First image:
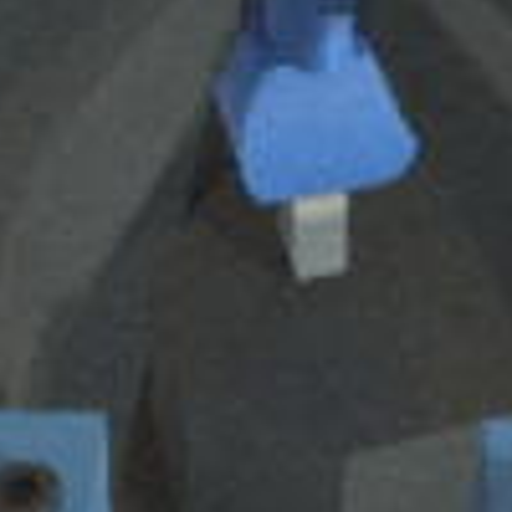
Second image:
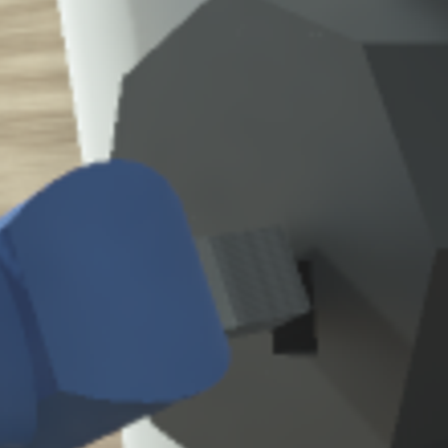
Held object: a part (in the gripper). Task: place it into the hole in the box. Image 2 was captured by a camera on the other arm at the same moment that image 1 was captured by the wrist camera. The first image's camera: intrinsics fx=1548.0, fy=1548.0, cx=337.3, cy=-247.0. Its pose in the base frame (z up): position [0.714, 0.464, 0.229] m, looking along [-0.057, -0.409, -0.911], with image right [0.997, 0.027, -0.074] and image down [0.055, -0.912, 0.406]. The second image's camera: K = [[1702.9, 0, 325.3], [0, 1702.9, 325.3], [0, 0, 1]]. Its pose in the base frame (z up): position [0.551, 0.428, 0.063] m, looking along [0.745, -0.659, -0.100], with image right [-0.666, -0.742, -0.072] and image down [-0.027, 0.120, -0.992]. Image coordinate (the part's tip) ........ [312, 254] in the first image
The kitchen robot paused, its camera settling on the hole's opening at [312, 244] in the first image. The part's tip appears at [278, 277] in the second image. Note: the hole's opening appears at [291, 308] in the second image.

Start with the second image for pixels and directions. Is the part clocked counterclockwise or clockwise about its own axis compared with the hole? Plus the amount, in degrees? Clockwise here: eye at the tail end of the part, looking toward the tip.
19° counterclockwise
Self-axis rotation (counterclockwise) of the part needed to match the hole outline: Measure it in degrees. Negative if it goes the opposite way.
-19
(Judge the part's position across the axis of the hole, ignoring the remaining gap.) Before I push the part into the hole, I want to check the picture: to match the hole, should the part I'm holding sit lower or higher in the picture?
lower
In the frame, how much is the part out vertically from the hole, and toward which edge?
3.8 mm, toward the top edge
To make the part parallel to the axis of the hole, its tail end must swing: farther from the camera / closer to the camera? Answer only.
farther
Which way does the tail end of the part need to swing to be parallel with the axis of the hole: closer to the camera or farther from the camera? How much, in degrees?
2° farther
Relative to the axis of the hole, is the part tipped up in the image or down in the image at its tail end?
down
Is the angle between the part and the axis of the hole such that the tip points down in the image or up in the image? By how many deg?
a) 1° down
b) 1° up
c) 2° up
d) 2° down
c
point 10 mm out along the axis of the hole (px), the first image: [314, 192]
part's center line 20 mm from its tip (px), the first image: [310, 142]
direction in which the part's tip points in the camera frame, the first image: [0.01, 0.93, 0.37]
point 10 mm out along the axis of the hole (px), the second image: [224, 318]
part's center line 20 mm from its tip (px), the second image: [142, 303]
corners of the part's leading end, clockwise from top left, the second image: [247, 247], [283, 227], [310, 308], [273, 326]
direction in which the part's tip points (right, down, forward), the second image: [0.71, -0.16, 0.68]
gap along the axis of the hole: 1.5 mm
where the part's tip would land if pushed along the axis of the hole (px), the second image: [288, 276]
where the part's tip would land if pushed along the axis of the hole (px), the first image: [312, 262]
